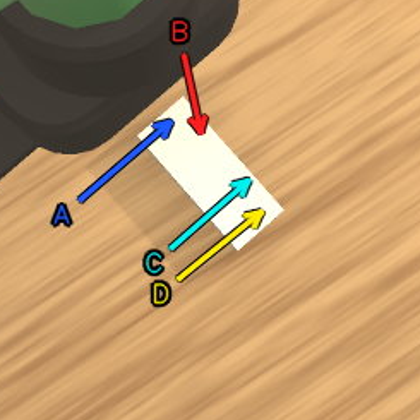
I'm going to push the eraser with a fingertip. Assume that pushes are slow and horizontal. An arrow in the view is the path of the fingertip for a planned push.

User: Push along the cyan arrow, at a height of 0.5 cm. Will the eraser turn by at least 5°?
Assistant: Yes
